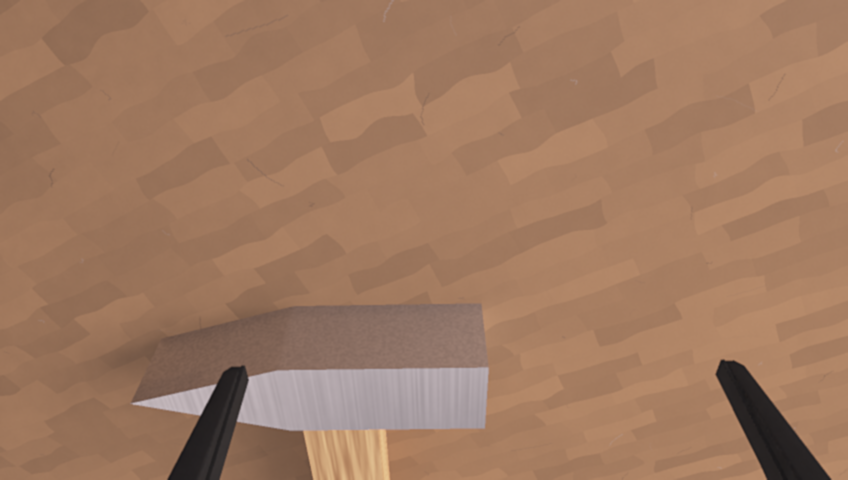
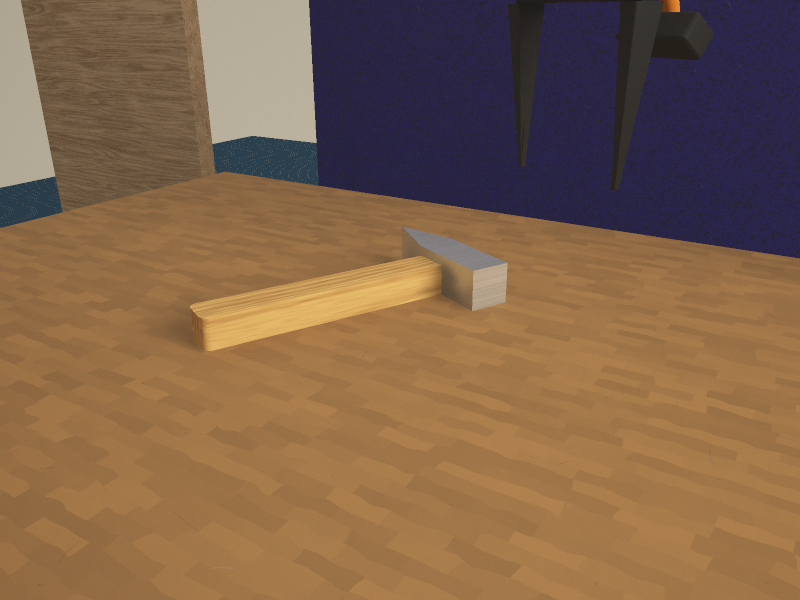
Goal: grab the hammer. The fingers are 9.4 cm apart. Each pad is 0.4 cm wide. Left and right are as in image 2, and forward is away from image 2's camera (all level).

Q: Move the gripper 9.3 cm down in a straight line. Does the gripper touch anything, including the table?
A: Yes
